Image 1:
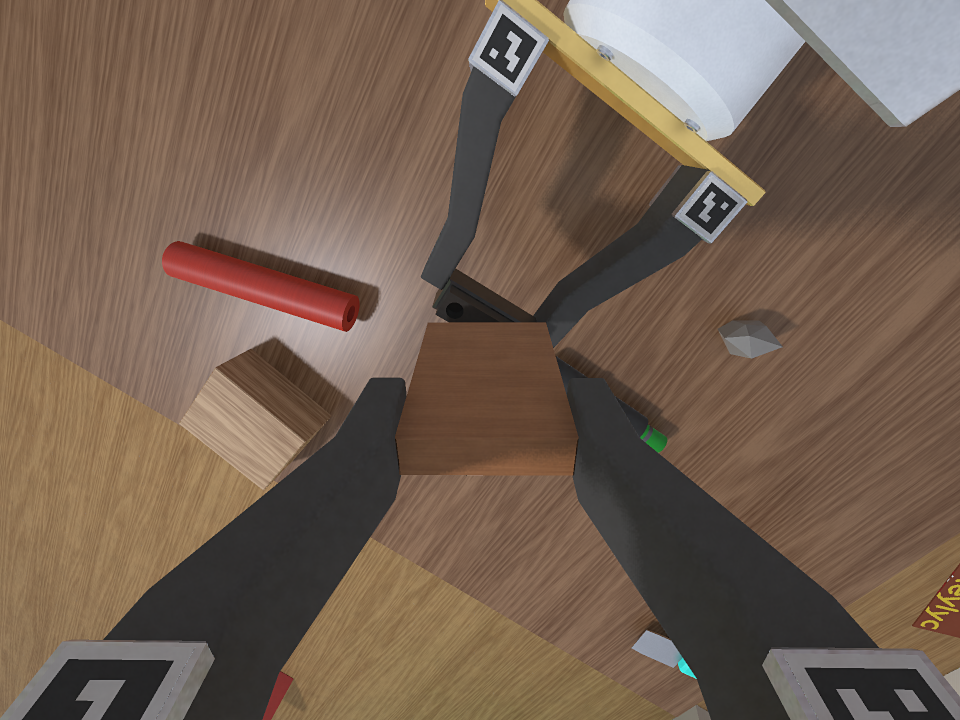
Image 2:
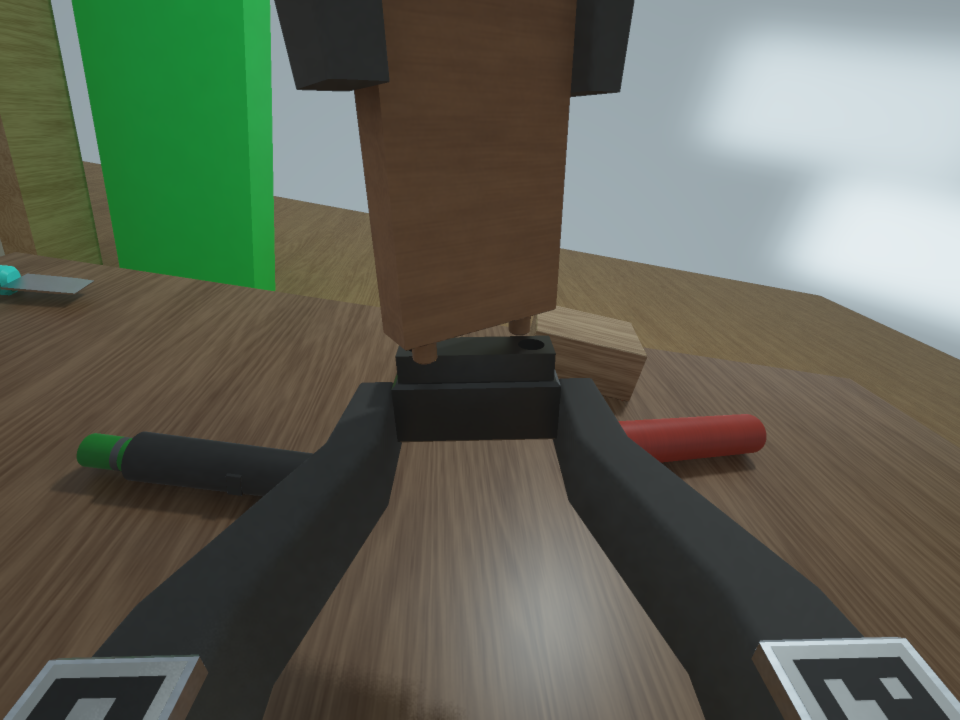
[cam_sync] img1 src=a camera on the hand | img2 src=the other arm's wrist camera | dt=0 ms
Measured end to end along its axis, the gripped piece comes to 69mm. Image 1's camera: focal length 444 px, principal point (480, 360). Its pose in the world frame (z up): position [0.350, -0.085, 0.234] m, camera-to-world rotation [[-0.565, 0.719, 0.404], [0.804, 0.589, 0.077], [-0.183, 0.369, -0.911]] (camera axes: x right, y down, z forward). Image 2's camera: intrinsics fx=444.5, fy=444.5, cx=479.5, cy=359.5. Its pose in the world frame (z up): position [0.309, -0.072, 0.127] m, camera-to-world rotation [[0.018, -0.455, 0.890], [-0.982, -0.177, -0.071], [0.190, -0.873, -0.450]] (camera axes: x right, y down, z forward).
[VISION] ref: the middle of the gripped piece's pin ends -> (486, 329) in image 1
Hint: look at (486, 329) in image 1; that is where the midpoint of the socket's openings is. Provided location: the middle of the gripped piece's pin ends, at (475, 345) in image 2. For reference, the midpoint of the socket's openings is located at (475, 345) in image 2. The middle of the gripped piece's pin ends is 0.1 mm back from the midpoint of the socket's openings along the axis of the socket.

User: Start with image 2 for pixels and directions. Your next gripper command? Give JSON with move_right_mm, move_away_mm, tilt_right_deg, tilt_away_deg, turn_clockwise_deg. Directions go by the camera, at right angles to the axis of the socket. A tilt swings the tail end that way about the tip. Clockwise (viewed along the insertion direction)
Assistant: {"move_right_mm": 0.1, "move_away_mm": 0.2, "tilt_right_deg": 0, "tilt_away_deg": 0, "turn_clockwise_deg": 33}

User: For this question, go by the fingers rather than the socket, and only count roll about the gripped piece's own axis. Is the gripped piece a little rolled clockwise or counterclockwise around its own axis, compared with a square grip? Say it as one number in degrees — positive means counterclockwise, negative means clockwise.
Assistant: 0

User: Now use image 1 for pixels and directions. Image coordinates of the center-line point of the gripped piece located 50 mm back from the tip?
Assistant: (486, 408)

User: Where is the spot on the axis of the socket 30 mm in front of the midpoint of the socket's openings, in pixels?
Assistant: (486, 370)

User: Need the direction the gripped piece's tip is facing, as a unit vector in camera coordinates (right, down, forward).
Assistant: [0.01, -0.48, 0.88]

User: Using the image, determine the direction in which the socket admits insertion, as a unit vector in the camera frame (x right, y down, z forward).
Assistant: [0.01, -0.48, 0.88]

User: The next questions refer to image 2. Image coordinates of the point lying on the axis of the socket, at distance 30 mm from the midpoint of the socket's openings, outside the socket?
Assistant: (472, 215)

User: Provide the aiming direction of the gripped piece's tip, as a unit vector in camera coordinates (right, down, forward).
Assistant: [0.01, 0.89, 0.45]

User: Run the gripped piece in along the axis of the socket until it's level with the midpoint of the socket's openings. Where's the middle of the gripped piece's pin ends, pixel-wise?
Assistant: (475, 345)

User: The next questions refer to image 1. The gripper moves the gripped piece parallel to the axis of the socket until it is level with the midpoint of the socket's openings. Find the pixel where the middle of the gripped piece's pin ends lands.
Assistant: (486, 329)

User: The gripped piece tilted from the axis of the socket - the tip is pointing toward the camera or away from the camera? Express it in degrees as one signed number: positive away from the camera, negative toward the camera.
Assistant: 0
